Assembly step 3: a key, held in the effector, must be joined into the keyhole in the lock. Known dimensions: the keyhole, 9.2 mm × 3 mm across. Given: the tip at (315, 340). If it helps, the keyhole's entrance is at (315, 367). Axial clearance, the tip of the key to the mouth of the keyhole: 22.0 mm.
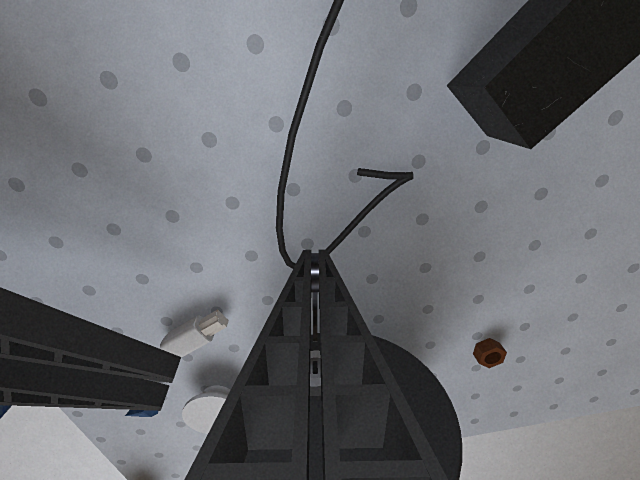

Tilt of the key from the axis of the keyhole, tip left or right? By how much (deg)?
Left, 3 degrees
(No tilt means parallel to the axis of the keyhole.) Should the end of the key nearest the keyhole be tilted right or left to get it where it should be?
right
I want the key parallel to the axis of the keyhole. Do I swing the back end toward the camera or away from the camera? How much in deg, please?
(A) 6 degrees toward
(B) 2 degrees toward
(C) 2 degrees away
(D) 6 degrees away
B
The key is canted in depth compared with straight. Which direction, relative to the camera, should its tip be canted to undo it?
Away from the camera
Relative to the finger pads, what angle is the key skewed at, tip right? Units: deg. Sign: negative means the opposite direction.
0
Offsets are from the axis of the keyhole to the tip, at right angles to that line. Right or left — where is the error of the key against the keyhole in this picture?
Right
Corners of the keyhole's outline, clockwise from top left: (312, 361), (317, 360), (318, 373), (312, 374)
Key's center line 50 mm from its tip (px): (314, 259)
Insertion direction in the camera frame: [0.04, 0.89, 0.46]
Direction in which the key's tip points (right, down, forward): [0.00, 0.91, 0.42]
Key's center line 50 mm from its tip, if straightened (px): (310, 262)
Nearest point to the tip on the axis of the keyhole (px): (313, 339)
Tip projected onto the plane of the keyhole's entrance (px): (317, 368)
